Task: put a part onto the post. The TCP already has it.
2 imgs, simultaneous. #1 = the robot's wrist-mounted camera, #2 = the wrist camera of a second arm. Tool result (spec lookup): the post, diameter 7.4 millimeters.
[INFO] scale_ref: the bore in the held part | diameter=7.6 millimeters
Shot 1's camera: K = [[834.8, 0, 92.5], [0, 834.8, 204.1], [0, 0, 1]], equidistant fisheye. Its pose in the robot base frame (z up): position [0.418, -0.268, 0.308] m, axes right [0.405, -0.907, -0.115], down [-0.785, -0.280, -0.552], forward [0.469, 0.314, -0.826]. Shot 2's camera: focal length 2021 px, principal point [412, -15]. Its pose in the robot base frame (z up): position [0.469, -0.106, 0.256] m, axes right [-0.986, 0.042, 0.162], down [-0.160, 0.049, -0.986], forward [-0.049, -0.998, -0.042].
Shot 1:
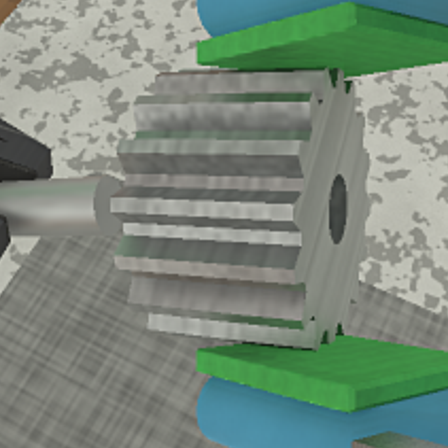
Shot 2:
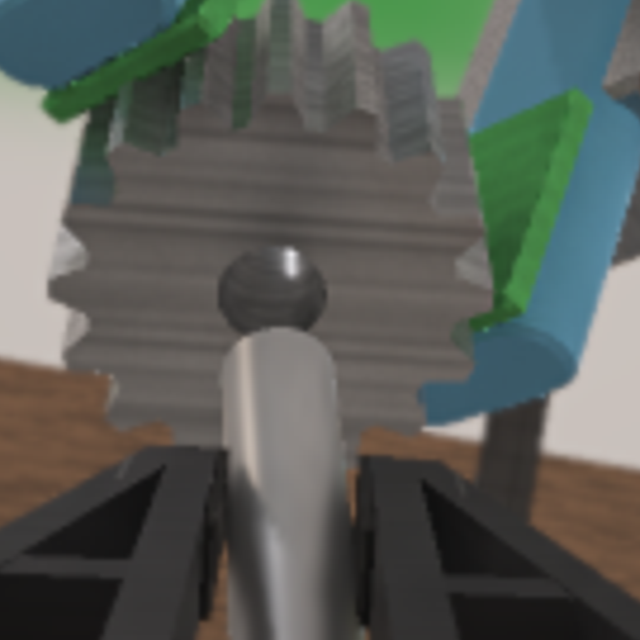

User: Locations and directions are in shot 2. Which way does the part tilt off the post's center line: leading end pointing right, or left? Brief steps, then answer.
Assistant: Leading end at [271, 295]
10 mm back along its center line: [273, 225]
If it were straight, that would be at [266, 220]
The difference has a component of 7.0 px right
At about 13.53 px/mm, that's 7.0 / 13.53 = 0.5 mm
Its back end leans asin(0.5 / 10) = 3° that way, so its leading end points left
So: left
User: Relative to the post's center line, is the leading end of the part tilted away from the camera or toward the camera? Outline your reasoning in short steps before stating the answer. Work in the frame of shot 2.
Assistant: Leading end at [271, 295]
10 mm back along its center line: [273, 225]
If it were straight, that would be at [266, 220]
The difference has a component of 6.3 px away from the camera
At about 11.57 px/mm, that's 6.3 / 11.57 = 0.5 mm
Its back end leans asin(0.5 / 10) = 3° that way, so its leading end points toward the camera
So: toward
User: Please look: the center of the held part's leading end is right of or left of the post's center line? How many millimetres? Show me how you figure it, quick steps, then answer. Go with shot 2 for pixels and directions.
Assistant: Leading end at [271, 295], post at [277, 374]
Gap along the axis ≈ 9.4 mm
Pushed straight on, it lands at [277, 374]
Its miss has a component of 0.3 px left
Scale that way ≈ 15.33 px/mm
Offset = 0.3 / 15.33 = 0.0 mm
So: 0.0 mm
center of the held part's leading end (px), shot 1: [178, 202]
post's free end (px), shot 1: [109, 205]
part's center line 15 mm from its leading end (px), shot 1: [300, 207]
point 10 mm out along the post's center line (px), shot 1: [183, 202]
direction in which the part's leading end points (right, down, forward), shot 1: [-0.85, -0.04, 0.53]
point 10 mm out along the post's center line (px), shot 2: [271, 290]
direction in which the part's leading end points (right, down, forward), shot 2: [0.05, 0.37, -0.93]
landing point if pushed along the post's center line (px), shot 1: [109, 205]
